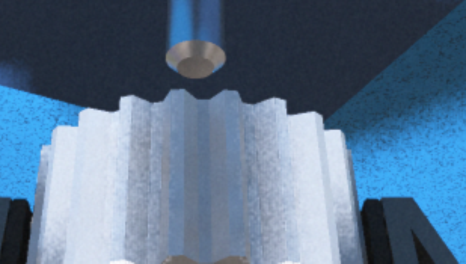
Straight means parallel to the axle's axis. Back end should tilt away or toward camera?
toward
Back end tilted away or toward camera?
away
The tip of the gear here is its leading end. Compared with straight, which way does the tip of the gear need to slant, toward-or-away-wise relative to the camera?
Away from the camera
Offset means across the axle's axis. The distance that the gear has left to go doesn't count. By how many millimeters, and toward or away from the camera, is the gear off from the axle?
1 mm toward the camera.
